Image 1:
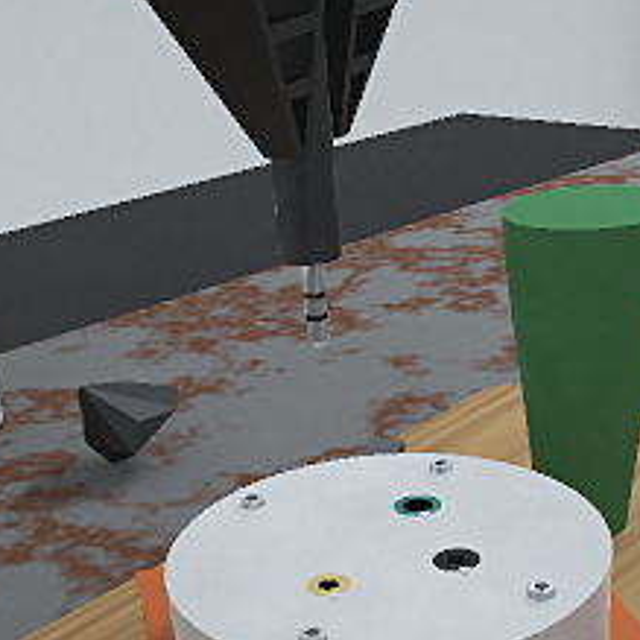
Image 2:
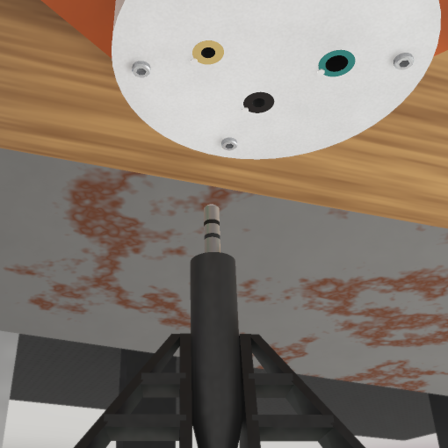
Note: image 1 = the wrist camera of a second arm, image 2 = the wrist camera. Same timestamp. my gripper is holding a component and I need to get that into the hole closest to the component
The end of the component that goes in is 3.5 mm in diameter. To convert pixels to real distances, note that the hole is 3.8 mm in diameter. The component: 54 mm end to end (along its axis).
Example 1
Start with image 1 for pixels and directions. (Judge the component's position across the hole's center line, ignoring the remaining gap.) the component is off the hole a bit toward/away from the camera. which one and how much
toward, 1.4 mm
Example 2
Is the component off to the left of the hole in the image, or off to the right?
It's off to the right.
